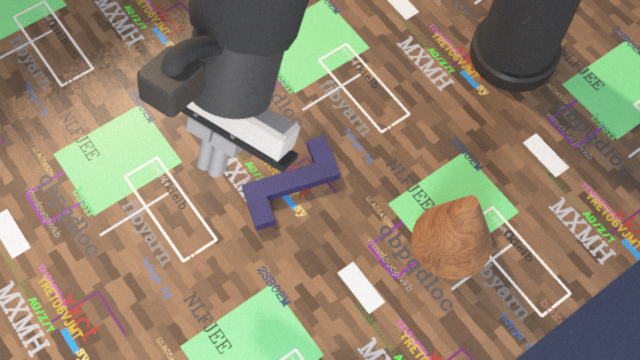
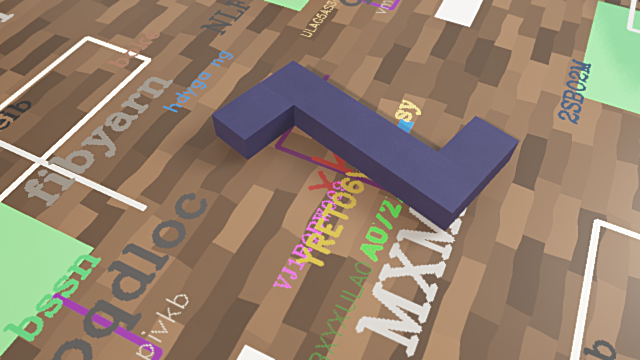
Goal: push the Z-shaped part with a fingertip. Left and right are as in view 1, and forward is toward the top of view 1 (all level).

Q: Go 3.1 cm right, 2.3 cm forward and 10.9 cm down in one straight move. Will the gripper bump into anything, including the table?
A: Yes
